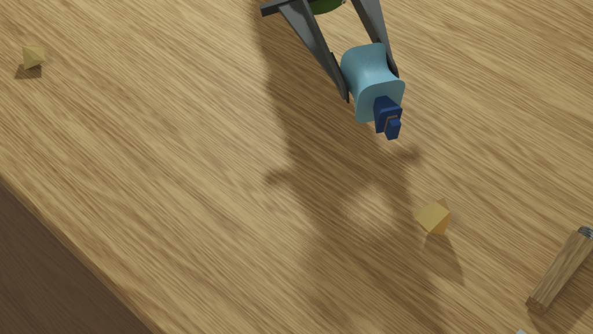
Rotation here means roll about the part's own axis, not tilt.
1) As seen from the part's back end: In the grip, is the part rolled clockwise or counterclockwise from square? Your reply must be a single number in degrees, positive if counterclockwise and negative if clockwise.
9
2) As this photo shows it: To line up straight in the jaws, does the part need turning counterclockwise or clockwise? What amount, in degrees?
9° counterclockwise
